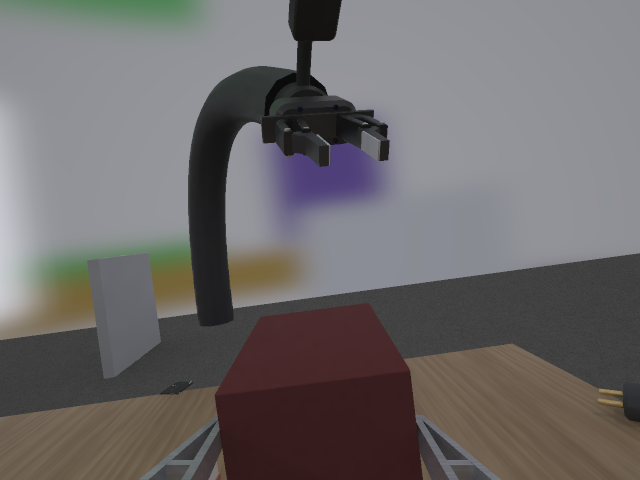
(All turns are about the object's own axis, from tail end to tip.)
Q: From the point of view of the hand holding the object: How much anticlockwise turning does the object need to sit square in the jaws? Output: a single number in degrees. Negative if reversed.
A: -7
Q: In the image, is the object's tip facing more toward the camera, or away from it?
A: Away
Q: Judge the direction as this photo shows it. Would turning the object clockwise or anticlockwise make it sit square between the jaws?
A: Clockwise
